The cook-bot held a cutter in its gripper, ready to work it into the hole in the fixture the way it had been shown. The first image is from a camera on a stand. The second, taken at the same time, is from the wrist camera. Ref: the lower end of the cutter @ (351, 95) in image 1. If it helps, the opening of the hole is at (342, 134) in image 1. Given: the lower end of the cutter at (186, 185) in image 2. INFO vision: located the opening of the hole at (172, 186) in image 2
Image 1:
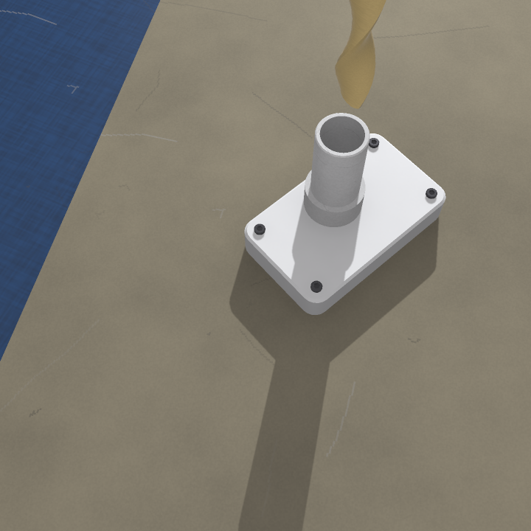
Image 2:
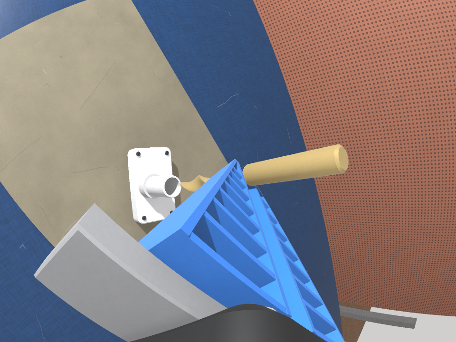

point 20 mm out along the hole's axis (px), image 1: (348, 92)
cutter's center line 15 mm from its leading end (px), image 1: (357, 54)
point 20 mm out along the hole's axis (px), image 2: (187, 186)
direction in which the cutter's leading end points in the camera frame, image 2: [-0.63, 0.13, 0.77]
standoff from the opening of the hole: 19 mm
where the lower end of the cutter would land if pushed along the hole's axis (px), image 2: (173, 185)
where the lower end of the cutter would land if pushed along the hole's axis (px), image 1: (345, 134)

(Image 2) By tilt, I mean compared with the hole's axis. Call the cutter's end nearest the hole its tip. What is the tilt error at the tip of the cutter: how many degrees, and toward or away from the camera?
5° away from the camera

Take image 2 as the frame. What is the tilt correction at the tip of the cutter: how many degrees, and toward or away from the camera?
5° toward the camera

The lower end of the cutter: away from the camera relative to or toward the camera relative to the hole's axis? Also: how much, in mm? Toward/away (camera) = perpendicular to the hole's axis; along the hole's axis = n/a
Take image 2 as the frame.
away, 1 mm

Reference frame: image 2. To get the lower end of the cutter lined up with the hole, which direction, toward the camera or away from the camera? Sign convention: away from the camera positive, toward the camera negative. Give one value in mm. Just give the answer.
-1

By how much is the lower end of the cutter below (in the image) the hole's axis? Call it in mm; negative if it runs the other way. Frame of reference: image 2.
-1

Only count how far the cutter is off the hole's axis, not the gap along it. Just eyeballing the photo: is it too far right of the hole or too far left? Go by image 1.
It's too far right.

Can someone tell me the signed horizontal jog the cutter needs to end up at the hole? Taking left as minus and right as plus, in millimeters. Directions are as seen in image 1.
-1 mm
